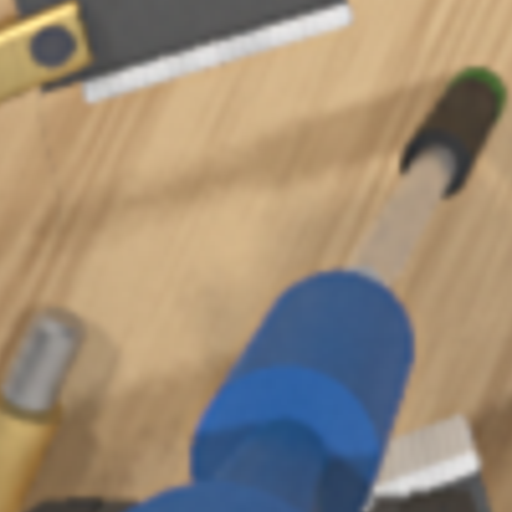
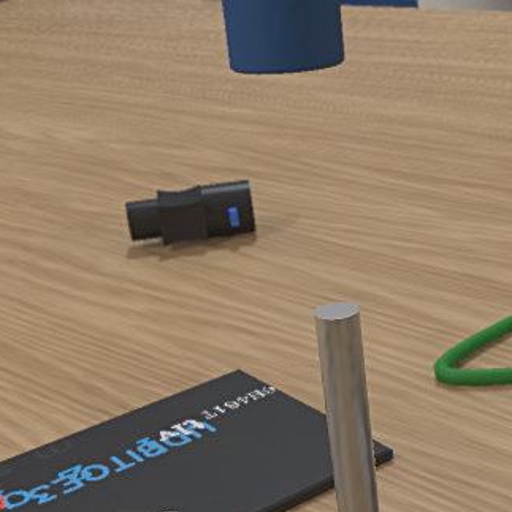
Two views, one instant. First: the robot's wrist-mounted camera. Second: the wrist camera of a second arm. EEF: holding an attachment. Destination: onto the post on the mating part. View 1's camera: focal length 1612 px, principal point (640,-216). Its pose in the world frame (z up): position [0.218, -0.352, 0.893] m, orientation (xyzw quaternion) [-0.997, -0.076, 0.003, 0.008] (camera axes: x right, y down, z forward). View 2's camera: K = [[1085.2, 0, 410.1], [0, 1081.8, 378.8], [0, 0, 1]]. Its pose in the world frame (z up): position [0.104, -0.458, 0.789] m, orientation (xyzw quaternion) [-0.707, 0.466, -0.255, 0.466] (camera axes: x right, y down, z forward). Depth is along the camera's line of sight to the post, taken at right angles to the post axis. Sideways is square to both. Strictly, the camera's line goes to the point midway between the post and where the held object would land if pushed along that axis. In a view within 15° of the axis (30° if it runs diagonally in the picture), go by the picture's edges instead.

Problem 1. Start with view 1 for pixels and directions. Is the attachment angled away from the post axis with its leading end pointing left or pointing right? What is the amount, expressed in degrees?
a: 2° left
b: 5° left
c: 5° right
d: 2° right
a
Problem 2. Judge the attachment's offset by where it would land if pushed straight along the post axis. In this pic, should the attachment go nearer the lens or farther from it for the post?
Farther
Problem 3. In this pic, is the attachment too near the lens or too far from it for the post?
Too near
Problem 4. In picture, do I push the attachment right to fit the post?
No
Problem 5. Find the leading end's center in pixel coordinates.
(337,346)
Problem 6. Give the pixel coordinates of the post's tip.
(358,292)
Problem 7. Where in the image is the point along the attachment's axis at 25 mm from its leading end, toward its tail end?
(272,485)
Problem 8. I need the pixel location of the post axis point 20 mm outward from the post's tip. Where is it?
(313,367)
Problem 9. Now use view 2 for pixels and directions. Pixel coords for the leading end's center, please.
(287,65)
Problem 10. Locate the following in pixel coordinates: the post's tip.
(336,310)
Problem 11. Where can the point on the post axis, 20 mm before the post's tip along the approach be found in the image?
(316,129)
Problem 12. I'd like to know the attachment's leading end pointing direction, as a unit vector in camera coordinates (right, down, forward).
[0.06, 0.91, 0.41]
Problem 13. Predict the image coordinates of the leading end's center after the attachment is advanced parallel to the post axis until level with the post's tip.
(316,299)
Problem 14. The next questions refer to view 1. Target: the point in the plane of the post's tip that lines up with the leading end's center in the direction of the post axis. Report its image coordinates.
(391,253)
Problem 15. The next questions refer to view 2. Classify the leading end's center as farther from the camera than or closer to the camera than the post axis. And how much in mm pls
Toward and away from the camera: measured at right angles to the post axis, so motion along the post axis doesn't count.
Farther, 4.2 mm
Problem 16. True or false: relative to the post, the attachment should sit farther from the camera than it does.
False
